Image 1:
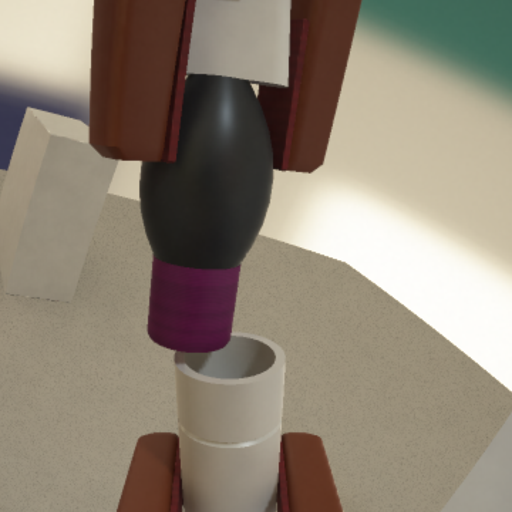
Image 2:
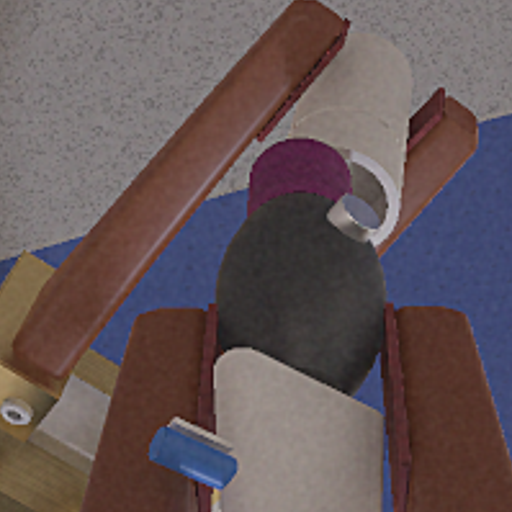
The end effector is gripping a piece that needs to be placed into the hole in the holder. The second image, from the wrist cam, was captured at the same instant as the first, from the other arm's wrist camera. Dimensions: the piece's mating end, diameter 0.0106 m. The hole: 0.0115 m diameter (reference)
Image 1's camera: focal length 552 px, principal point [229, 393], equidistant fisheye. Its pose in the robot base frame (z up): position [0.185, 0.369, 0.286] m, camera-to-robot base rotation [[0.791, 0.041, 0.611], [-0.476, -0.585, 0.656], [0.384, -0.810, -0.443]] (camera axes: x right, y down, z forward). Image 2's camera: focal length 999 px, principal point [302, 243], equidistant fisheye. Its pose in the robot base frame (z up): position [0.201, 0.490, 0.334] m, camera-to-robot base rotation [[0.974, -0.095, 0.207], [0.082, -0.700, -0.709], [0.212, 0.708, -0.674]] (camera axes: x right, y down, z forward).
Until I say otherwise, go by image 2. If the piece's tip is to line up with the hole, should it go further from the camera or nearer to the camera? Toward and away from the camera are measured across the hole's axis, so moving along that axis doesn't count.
further

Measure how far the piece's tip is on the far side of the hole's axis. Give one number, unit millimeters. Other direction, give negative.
-3

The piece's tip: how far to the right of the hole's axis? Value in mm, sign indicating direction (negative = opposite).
-4

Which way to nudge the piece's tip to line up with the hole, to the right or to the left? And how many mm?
right, 4 mm

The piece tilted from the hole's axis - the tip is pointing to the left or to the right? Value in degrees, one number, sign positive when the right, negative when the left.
-8.4

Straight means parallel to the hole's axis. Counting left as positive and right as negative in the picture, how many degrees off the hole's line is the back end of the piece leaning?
-8.4°
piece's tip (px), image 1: [188, 336]
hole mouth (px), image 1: [229, 355]
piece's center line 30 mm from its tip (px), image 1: [217, 93]
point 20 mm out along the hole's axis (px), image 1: [229, 198]
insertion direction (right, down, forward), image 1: [0.00, 0.85, 0.53]
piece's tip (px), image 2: [300, 178]
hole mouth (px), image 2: [334, 203]
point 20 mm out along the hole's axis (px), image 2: [309, 322]
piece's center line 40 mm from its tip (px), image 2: [302, 477]
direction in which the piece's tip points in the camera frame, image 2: [-0.01, -0.60, 0.80]
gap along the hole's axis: 2 mm
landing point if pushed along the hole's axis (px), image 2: [302, 168]
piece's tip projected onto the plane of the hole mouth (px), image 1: [189, 350]

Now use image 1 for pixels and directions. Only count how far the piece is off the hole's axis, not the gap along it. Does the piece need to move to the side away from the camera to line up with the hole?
No

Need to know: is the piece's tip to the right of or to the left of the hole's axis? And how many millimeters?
left, 5 mm
